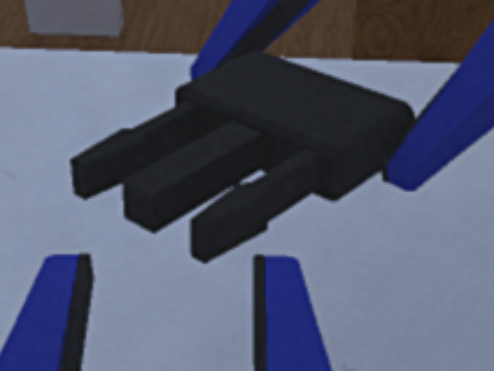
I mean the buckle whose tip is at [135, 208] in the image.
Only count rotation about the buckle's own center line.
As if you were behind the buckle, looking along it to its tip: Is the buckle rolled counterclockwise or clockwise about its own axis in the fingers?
clockwise

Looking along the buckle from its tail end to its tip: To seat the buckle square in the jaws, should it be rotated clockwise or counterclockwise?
counterclockwise

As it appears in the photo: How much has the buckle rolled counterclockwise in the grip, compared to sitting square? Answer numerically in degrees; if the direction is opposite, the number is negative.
4.0
